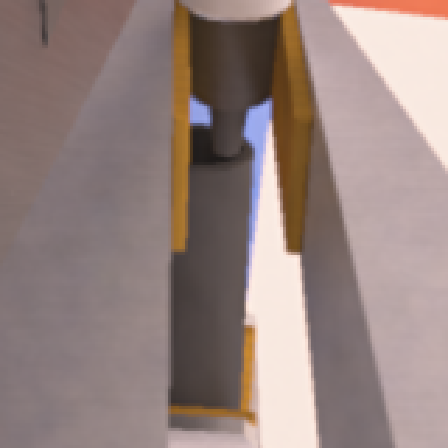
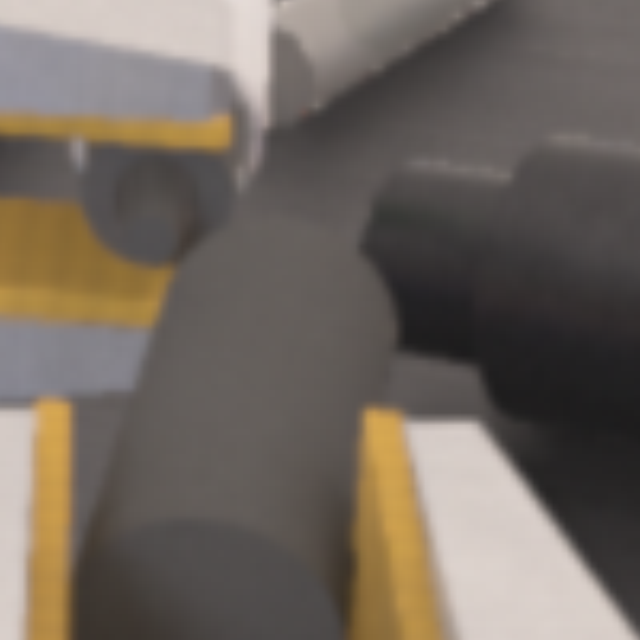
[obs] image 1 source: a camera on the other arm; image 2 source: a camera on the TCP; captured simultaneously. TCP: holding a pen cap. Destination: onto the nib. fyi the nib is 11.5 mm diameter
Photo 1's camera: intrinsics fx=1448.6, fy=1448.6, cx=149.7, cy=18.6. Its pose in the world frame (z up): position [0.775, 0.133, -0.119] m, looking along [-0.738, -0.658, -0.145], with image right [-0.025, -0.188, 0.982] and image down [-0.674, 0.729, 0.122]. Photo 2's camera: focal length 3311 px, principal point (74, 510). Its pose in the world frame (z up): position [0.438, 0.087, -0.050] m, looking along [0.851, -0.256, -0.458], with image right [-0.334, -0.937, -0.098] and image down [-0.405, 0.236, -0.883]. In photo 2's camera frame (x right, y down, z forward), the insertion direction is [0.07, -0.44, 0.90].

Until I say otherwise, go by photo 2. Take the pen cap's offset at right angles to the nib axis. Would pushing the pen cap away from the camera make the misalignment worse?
Yes
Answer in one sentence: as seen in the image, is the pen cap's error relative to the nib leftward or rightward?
Its error is rightward.
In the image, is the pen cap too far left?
No
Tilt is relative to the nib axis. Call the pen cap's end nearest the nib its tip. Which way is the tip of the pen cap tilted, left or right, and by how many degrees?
Right, 4 degrees
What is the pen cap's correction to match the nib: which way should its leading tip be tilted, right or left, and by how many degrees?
Left, 4 degrees
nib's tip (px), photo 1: (226, 149)
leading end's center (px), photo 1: (197, 145)
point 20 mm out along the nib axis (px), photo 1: (220, 282)
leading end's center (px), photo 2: (277, 327)
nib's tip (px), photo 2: (150, 240)
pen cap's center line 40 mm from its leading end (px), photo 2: (208, 611)
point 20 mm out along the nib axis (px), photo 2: (132, 363)
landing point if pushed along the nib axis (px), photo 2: (278, 302)
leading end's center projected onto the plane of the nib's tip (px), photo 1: (198, 116)
